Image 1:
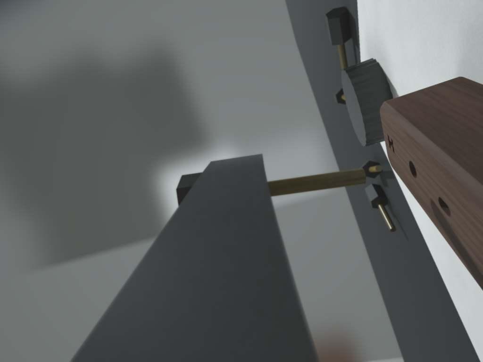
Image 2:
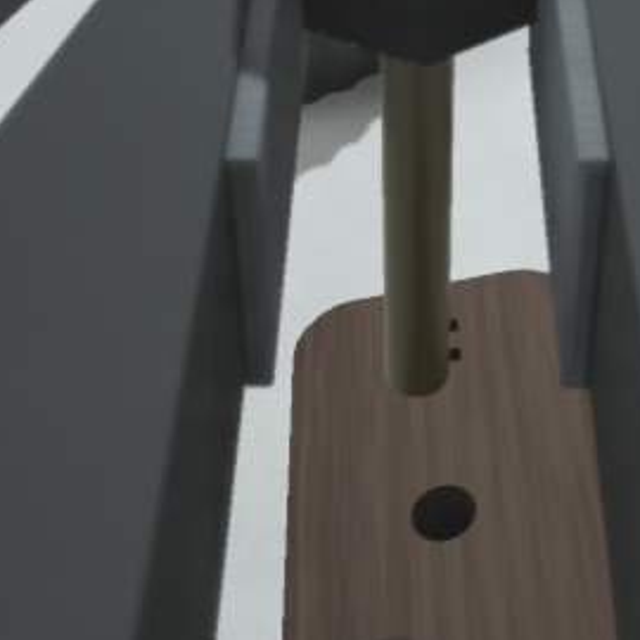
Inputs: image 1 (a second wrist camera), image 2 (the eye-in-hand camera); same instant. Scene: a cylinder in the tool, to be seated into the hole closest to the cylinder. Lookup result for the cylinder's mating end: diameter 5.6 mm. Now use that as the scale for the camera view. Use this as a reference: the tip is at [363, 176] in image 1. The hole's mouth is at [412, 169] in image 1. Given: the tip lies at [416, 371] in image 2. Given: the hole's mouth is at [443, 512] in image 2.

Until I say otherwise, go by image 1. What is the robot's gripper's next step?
Tilt the cylinder's tail end 8° down in the image and 10° farther from the camera, pivoting on its tip. Move the cylinder 2.2 mm down in the image and 1.8 mm closer to the camera. Then guide it straight in.
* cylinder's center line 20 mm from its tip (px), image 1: [305, 184]
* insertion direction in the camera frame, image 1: [0.92, -0.28, -0.26]
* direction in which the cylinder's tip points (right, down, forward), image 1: [0.99, -0.14, -0.10]
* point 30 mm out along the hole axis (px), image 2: [368, 265]
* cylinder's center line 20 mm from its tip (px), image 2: [417, 201]
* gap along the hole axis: 14.9 mm
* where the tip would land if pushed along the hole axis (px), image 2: [451, 486]
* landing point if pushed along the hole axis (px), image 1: [409, 163]
